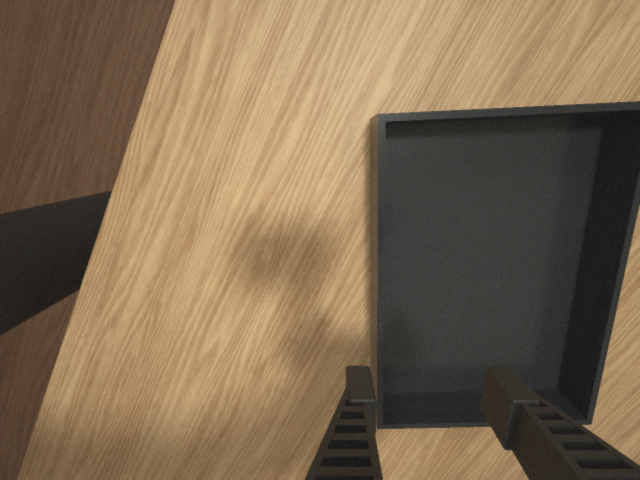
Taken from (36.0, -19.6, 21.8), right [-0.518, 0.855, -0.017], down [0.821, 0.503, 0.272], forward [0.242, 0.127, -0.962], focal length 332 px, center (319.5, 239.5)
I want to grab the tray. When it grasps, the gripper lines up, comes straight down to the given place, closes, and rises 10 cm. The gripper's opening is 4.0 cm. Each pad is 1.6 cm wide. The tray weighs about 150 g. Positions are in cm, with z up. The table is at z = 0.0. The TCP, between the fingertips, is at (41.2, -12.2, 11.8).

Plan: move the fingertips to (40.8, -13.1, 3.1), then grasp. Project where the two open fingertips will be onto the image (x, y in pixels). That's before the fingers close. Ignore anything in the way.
(342, 274) and (409, 274)

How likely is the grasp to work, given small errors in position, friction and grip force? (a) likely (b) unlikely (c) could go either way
c

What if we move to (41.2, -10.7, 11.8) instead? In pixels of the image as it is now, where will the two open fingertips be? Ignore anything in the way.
(404, 406) and (516, 407)
